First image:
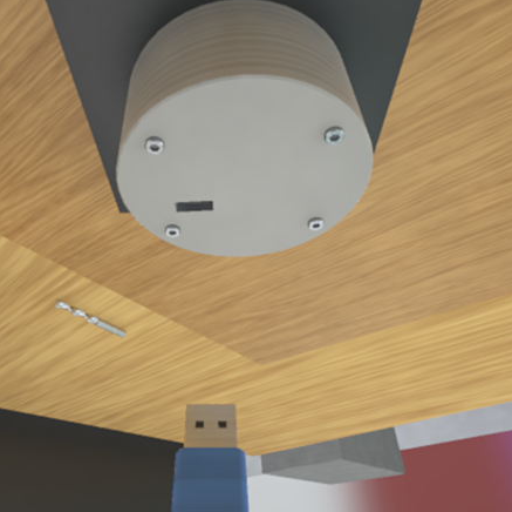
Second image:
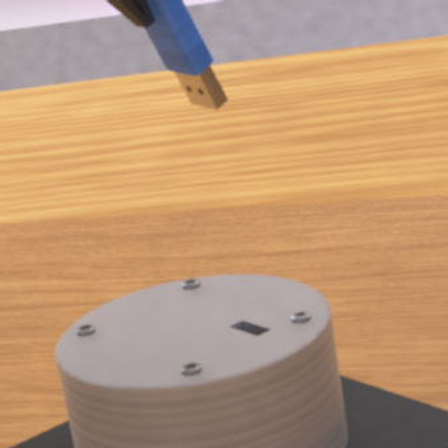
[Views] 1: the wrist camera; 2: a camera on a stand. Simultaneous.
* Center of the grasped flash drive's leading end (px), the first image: (211, 409)
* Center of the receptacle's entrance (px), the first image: (194, 206)
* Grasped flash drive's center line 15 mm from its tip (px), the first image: (210, 469)
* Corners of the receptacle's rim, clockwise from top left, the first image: (174, 202), (212, 200), (213, 210), (176, 212)
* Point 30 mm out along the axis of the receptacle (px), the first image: (193, 286)
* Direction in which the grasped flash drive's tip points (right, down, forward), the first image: [0.00, -0.52, 0.85]
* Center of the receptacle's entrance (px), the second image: (250, 328)
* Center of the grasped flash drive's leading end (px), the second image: (209, 102)
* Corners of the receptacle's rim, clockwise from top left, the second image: (228, 326), (242, 320), (271, 329), (257, 336)
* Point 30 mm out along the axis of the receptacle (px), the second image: (233, 226)
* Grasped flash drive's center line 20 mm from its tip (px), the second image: (177, 40)
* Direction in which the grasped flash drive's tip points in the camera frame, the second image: [0.44, 0.73, 0.53]
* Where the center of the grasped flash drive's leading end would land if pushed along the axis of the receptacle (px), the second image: (245, 322)
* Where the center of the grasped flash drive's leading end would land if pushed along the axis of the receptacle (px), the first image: (207, 209)
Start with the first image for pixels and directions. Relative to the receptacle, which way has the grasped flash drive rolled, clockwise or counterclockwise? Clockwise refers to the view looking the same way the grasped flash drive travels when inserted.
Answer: Clockwise
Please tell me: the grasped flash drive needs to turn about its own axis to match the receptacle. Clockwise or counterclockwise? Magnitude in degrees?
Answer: Counterclockwise, 3.3°
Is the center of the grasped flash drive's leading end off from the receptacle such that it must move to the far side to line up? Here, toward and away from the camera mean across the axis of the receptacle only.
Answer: No
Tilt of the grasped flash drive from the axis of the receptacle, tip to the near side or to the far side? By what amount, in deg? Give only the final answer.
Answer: Far side, 21.1°
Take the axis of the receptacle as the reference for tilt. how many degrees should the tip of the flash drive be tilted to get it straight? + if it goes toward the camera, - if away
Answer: +21.1°
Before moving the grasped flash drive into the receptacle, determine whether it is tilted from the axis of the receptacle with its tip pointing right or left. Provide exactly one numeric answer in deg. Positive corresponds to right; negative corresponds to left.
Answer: +1.6
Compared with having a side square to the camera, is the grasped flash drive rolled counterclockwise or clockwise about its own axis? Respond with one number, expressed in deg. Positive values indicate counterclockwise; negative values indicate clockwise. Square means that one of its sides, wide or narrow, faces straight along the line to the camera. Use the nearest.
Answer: +0.5
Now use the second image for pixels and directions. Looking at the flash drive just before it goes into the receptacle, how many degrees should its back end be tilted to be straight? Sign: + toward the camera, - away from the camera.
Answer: -13.1°
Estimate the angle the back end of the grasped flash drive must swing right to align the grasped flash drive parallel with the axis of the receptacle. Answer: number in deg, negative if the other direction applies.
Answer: +16.8
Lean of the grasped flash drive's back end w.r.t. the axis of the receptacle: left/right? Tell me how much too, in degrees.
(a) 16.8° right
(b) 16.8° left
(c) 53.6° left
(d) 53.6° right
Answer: b
